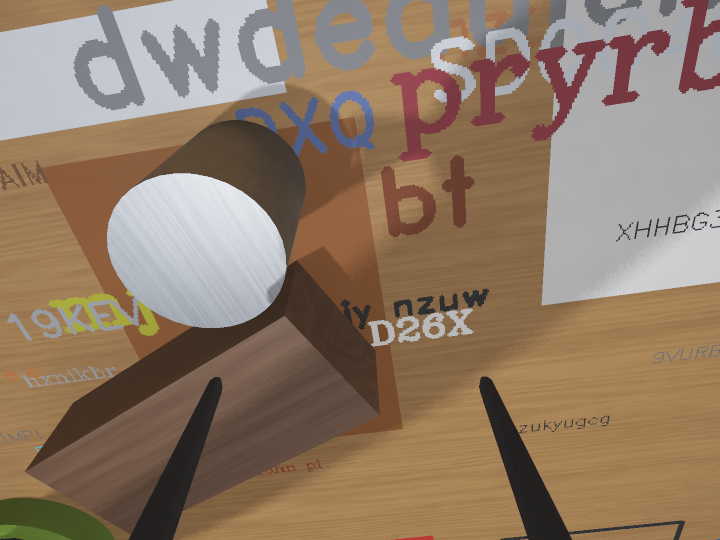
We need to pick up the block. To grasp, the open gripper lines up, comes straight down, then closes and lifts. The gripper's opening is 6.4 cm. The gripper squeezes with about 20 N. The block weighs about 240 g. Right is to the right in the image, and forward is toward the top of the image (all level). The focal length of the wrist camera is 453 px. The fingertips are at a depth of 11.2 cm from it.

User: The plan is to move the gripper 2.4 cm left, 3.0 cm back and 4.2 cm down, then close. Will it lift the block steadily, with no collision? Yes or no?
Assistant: No
